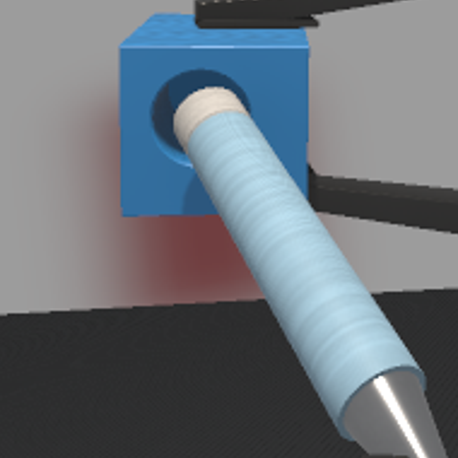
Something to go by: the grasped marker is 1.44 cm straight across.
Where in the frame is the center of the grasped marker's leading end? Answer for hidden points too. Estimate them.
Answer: (206, 115)

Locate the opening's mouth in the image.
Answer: (201, 118)

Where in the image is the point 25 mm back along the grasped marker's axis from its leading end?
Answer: (249, 185)

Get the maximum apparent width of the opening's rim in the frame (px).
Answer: 98

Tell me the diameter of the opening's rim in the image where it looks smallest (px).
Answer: 93

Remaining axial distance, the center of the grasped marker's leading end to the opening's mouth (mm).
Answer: Hard to tell from nearly end-on: about 0 to 20 mm. A look from the side would help.

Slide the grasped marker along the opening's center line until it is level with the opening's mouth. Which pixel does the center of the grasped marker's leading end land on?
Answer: (207, 111)

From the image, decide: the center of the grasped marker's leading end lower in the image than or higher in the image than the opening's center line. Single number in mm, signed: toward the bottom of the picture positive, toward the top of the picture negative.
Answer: -1.6

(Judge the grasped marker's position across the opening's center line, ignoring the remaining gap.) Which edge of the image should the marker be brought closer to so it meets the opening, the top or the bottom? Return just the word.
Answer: bottom

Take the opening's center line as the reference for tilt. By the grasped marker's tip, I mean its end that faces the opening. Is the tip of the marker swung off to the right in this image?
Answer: No.

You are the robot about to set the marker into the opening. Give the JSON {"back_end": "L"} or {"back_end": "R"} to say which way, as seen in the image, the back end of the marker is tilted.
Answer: {"back_end": "R"}

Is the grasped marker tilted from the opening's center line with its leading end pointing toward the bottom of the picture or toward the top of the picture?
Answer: up

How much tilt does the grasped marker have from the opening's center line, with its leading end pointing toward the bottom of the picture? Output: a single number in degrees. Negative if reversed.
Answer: -21.0

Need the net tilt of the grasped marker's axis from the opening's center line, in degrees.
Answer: 30.9

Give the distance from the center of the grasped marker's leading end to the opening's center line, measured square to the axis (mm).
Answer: 2.0
